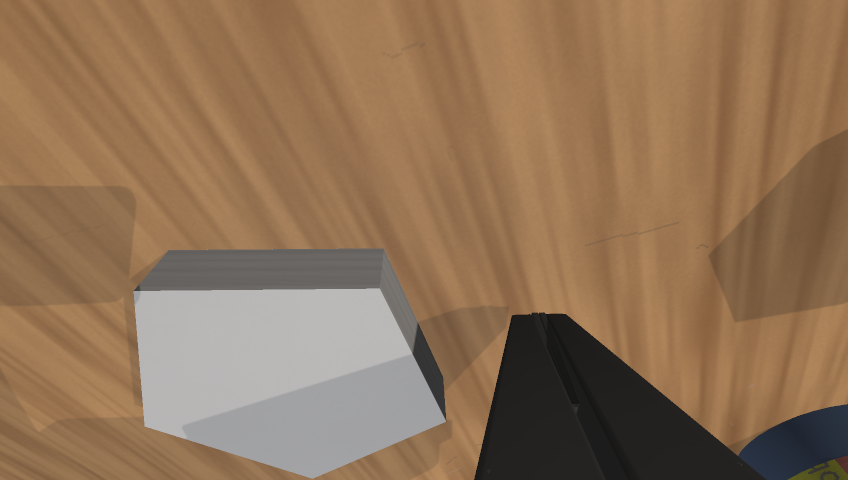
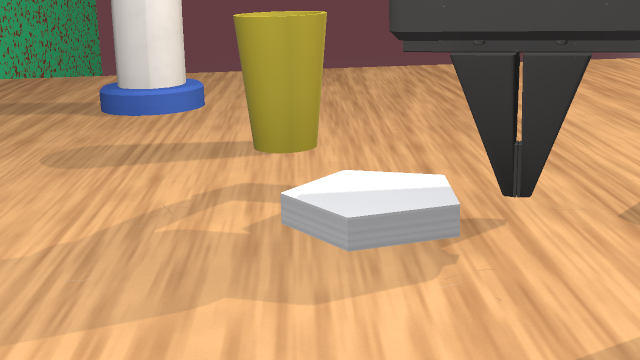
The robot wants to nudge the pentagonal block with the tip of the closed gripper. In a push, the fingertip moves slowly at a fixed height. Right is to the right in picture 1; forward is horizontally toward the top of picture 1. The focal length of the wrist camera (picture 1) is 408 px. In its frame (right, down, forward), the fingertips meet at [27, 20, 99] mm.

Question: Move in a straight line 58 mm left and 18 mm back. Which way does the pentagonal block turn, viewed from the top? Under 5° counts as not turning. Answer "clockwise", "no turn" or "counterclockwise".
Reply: no turn
